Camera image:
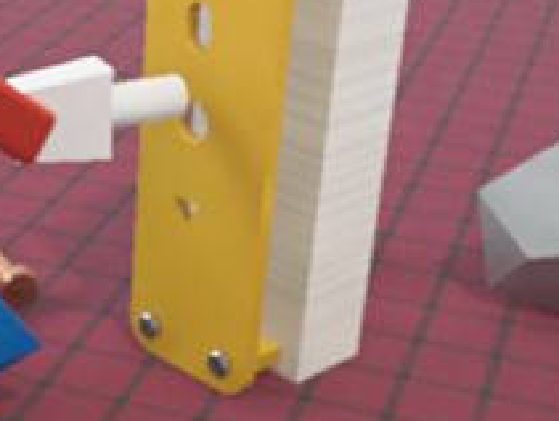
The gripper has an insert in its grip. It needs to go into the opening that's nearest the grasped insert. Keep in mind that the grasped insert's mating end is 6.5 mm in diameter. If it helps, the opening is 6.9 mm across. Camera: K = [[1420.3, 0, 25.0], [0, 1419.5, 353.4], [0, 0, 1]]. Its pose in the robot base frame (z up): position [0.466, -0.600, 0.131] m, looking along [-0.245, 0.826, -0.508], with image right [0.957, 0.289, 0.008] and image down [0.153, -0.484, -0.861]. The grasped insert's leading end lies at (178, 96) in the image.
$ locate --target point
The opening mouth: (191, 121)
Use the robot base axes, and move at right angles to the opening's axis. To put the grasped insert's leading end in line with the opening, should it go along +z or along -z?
-z

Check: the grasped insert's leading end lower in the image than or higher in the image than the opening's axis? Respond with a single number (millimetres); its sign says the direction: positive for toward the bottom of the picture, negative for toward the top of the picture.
-4.5

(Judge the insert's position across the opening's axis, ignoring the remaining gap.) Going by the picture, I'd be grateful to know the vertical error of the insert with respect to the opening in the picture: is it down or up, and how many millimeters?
Up, 4.5 mm

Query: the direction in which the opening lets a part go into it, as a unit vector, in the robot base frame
[0.56, 0.83, 0.00]

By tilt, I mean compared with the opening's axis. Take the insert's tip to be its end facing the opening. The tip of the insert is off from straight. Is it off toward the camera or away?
toward

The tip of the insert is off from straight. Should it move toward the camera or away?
away

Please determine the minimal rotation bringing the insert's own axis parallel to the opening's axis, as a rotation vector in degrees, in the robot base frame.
[-1, 0, 17]

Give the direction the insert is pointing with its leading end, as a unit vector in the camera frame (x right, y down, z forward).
[0.93, -0.20, 0.32]

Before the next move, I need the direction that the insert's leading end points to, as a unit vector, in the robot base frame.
[0.78, 0.62, 0.01]

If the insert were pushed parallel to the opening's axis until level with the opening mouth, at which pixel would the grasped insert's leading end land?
(195, 91)

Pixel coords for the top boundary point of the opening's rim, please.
(185, 101)

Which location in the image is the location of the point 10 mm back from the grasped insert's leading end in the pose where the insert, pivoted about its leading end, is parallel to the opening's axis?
(132, 110)

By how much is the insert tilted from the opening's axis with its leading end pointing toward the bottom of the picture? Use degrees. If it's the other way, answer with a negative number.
+7

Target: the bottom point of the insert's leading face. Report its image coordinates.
(181, 116)

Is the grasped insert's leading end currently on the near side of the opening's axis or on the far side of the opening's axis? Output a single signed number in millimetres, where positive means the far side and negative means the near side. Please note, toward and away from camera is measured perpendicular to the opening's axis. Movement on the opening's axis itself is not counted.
-2.8

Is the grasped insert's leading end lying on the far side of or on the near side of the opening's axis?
Near side

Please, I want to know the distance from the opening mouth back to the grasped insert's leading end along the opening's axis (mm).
3.7
